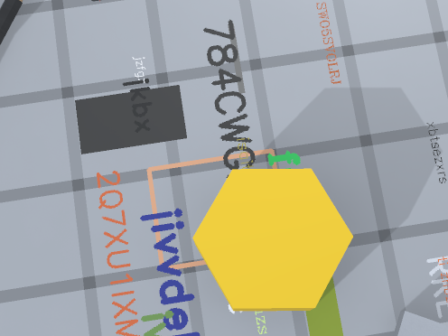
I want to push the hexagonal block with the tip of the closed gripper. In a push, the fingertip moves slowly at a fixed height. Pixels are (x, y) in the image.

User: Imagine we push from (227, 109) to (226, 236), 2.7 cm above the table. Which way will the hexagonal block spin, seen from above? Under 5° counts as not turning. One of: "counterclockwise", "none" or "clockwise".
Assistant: counterclockwise
